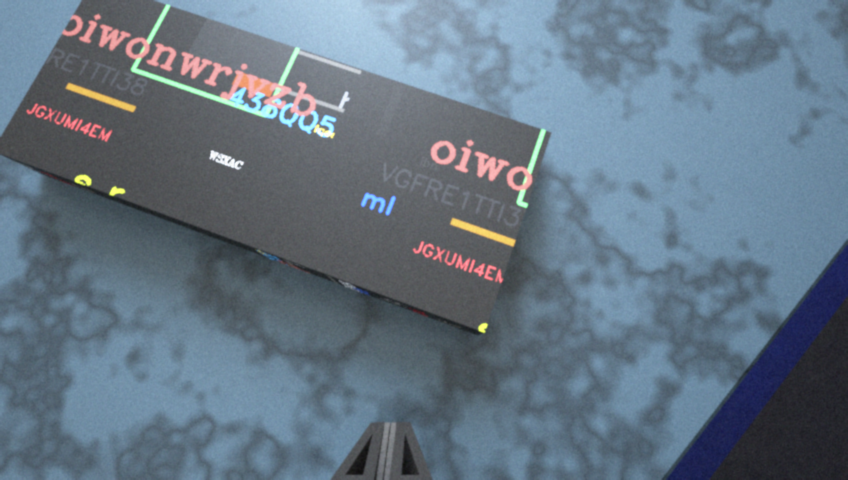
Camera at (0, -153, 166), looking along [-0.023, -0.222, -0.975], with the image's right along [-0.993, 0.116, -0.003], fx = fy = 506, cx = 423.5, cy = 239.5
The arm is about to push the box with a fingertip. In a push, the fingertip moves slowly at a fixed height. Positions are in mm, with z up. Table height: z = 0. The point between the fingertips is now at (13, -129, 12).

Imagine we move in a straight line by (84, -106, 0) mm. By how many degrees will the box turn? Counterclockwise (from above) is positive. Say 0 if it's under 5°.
-13

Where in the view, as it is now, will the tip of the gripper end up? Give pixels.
(103, 136)

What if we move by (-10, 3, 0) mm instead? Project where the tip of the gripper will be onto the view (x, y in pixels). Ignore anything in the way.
(427, 453)
